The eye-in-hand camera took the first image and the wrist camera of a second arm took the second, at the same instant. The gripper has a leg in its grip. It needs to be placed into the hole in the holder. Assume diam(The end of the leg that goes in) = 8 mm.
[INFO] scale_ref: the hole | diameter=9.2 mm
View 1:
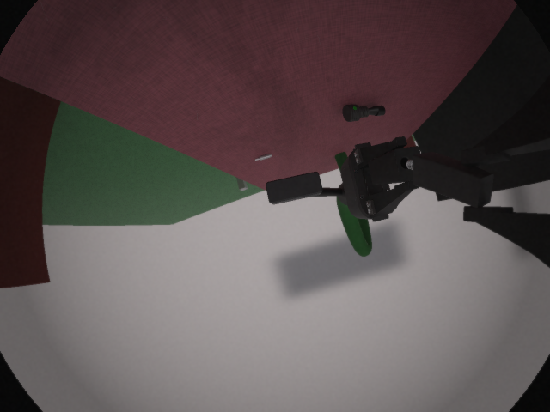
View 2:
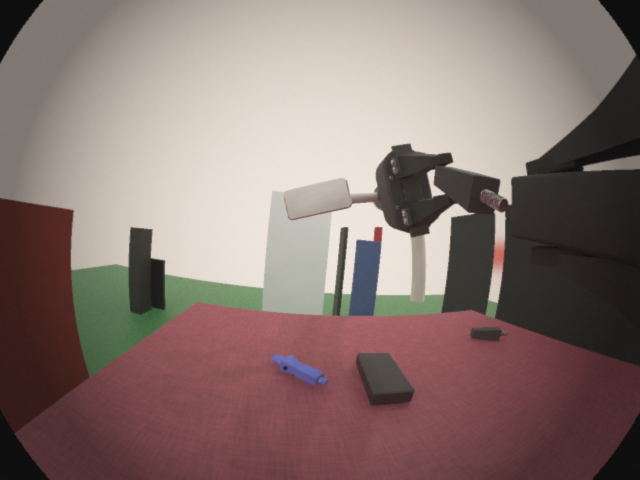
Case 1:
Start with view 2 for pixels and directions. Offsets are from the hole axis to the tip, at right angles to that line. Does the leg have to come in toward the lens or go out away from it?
out
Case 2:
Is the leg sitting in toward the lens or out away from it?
in
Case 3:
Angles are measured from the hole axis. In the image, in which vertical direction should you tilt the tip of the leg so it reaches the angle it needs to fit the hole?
Up
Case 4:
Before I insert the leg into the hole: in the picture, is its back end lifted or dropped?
Lifted
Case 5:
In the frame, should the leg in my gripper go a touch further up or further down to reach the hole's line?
down
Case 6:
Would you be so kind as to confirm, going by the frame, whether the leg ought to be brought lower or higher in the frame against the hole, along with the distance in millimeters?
Lower, 2.1 mm
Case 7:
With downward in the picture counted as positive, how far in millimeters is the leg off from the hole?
-2.1 mm
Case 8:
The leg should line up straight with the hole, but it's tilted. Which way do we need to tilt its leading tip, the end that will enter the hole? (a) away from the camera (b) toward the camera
a
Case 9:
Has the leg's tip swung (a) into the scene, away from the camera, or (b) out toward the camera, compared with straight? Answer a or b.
b
